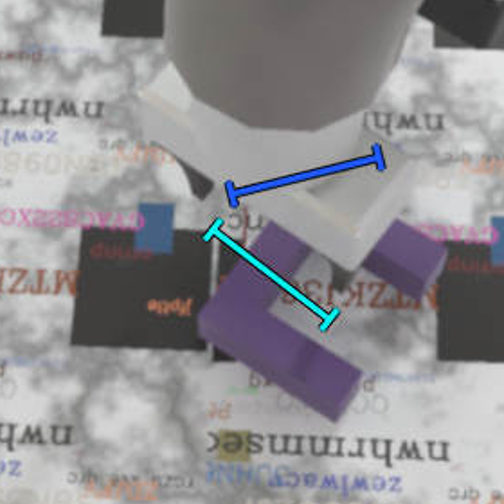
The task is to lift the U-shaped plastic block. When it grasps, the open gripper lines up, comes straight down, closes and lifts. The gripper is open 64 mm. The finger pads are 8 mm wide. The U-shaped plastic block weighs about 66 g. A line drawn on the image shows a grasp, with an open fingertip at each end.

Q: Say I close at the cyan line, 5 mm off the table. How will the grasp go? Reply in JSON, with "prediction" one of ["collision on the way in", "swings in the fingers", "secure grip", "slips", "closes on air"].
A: {"prediction": "secure grip"}
